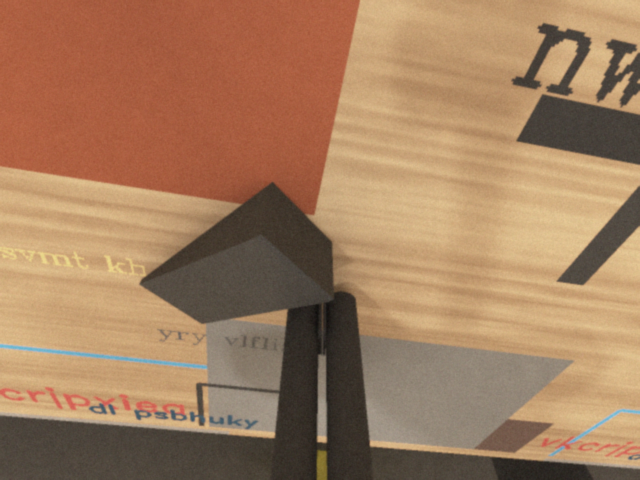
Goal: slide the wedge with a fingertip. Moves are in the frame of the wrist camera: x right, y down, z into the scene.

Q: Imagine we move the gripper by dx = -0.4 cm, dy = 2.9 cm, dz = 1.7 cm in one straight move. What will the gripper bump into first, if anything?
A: Nothing

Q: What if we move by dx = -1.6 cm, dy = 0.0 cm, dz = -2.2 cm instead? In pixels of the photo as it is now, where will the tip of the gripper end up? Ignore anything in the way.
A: (275, 310)
